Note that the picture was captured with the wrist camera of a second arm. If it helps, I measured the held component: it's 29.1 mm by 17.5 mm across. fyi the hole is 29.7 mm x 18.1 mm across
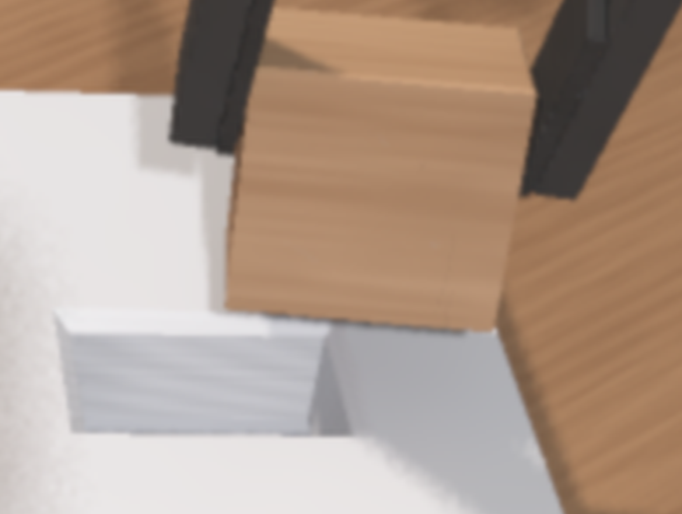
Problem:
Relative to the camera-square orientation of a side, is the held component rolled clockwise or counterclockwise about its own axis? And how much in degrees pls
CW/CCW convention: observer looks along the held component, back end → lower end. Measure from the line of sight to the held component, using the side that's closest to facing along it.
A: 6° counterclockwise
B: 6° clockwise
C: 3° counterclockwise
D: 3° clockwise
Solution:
A

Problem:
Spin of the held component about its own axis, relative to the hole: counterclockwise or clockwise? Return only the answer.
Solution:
clockwise

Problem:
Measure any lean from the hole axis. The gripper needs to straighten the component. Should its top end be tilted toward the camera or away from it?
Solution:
toward

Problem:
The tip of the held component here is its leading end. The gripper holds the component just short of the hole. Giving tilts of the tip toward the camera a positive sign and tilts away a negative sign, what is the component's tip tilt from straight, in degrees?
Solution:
+9°

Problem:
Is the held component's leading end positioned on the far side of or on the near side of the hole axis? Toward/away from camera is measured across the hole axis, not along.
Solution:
far side

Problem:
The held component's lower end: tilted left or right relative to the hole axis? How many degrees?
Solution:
3° right

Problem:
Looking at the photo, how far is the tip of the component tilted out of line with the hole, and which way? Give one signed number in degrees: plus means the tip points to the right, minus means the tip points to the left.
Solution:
3°
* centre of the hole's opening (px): (211, 371)
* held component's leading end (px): (355, 285)
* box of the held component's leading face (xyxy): [224, 239, 492, 334]
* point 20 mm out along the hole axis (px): (236, 223)
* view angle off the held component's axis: 63°
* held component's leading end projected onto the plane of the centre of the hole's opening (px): (341, 351)
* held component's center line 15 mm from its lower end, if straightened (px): (379, 172)
